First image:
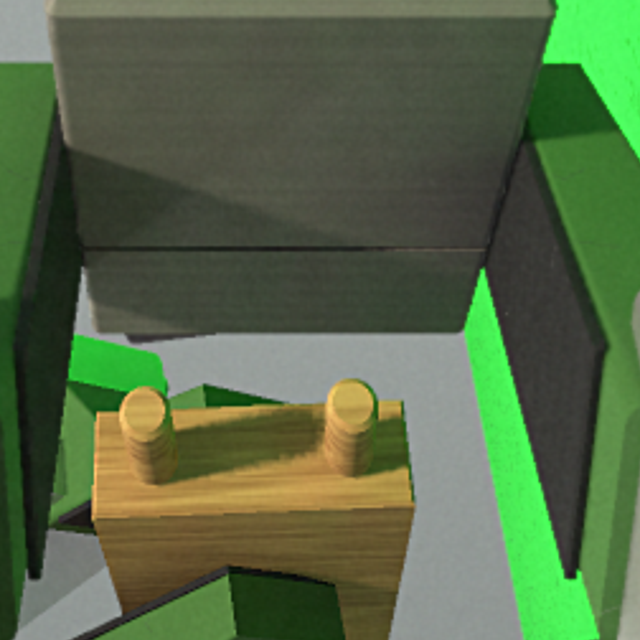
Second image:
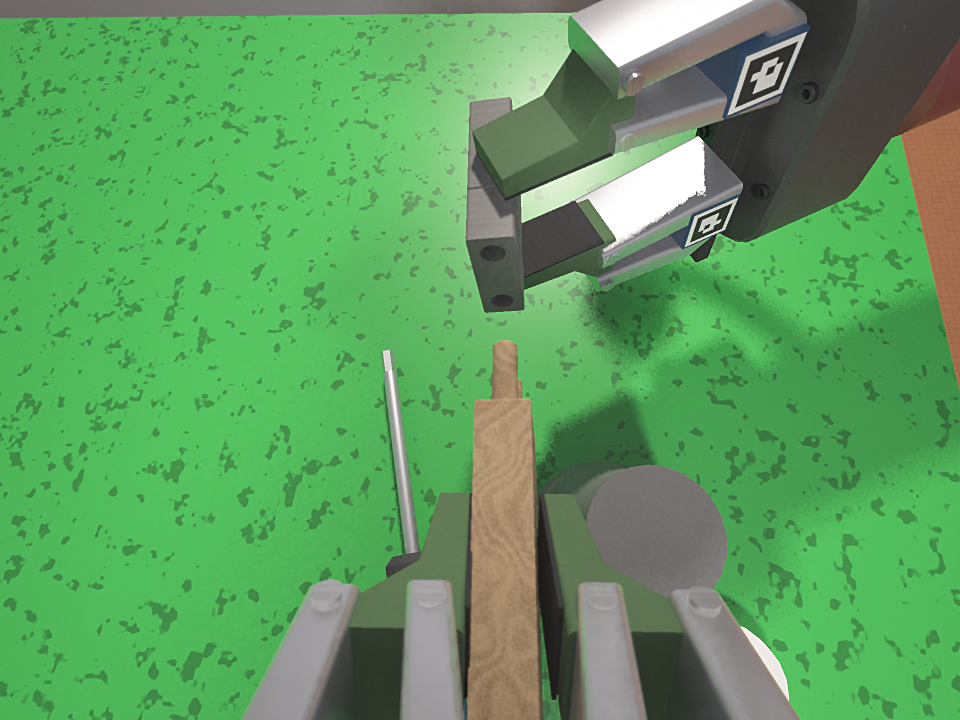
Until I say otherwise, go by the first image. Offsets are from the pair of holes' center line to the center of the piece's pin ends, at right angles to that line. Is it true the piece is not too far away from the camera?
Yes
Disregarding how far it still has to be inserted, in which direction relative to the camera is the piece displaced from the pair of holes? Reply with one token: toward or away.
toward
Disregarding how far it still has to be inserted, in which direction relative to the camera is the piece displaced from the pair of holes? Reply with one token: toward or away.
toward
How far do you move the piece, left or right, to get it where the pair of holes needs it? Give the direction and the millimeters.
2.0 mm right
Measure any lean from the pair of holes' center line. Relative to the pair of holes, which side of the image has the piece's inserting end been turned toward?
Left
